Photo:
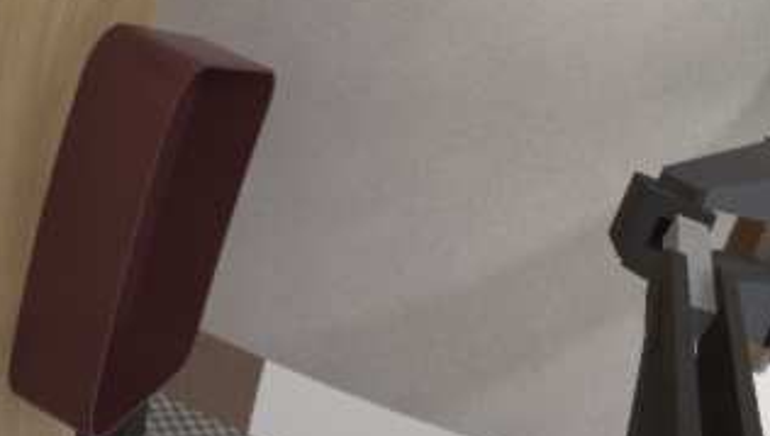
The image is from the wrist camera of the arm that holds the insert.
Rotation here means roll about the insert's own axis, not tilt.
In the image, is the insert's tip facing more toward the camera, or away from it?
away
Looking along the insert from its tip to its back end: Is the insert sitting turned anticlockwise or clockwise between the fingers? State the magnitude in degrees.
0.0°
